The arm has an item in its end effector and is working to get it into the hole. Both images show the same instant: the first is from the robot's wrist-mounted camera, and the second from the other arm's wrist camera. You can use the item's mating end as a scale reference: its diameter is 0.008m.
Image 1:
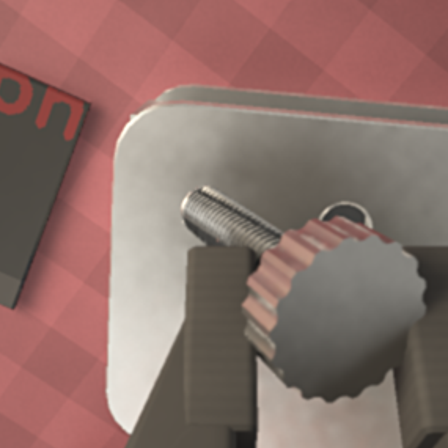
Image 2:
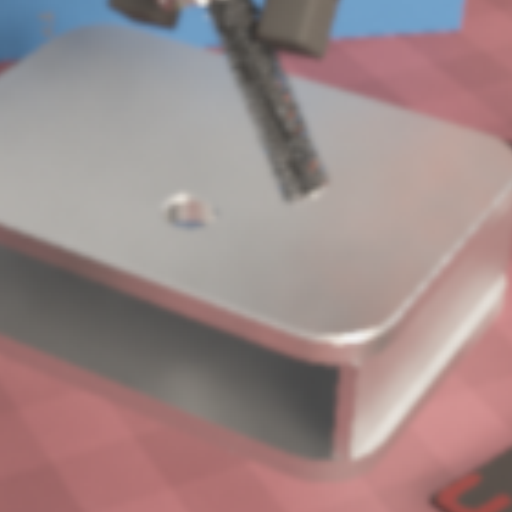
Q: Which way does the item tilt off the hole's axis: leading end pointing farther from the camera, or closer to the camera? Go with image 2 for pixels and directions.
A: closer

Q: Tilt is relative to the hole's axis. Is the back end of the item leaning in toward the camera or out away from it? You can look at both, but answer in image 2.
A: away

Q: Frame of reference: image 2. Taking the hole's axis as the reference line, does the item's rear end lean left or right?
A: left

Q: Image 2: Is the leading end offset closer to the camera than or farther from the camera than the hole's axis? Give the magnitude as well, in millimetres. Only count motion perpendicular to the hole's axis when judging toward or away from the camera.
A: closer, 17 mm
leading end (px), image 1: (203, 209)
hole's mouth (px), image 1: (344, 228)
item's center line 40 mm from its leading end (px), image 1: (339, 313)
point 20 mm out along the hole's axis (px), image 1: (358, 268)
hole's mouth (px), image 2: (189, 211)
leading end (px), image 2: (306, 191)
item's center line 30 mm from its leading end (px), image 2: (234, 15)
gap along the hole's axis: 16 mm
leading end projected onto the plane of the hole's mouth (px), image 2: (301, 274)
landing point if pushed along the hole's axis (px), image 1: (210, 184)
